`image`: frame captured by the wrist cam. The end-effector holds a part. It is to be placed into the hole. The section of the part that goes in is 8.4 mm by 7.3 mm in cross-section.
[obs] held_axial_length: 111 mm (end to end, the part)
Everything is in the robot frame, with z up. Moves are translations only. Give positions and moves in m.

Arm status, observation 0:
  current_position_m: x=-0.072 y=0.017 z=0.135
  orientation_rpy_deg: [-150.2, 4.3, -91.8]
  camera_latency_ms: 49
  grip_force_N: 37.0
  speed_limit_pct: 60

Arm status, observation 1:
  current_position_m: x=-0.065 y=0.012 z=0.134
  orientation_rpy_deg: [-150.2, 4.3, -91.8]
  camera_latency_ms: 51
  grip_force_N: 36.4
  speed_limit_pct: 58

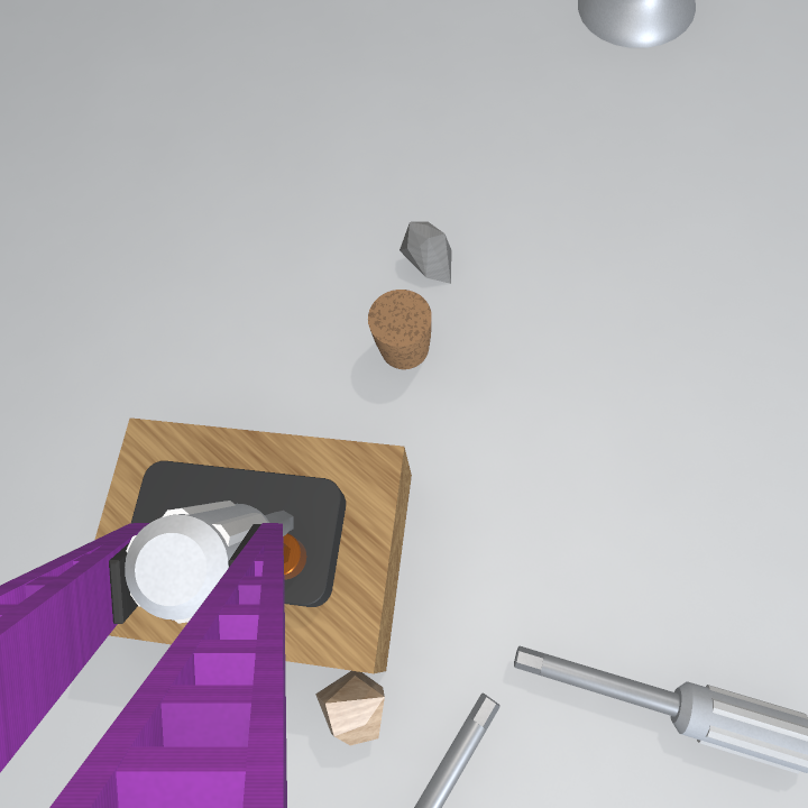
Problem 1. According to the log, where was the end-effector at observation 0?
x=-0.072 y=0.017 z=0.135
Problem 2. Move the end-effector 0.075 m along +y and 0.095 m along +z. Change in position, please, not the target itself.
x=0.000 y=0.075 z=0.095
